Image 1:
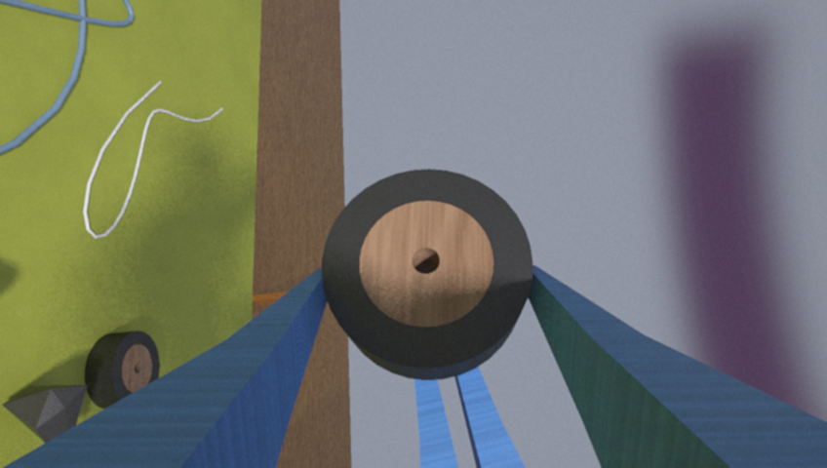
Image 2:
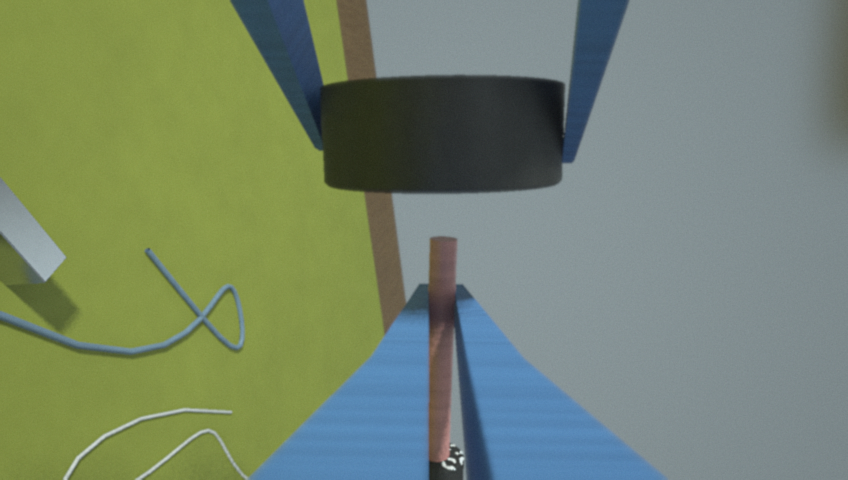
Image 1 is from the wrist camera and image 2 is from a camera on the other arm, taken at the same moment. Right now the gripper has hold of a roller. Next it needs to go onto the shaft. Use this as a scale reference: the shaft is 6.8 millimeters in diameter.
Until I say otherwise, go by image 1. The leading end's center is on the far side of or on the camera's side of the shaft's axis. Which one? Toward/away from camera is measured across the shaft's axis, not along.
Camera's side

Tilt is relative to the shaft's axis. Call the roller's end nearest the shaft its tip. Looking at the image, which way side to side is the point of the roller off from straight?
Right

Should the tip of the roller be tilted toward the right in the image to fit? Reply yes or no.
no
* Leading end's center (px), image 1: [428, 285]
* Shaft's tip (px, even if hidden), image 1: [426, 282]
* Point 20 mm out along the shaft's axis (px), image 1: [427, 259]
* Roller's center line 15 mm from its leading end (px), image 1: [426, 268]
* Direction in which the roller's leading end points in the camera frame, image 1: [0.06, 0.40, 0.92]
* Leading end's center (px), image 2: [442, 182]
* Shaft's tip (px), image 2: [443, 238]
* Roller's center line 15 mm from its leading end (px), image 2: [441, 114]
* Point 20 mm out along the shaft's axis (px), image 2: [446, 154]
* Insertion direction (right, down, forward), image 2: [-0.03, 0.98, 0.20]
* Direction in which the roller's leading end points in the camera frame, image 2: [0.01, 0.98, 0.18]
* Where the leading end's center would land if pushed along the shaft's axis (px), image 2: [440, 243]
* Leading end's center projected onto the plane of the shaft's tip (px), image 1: [428, 299]

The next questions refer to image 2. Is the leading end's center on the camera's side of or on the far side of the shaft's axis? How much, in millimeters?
5.6 mm to the camera's side

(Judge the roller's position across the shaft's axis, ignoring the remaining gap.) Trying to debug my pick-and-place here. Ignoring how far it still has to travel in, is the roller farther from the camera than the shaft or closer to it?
Closer
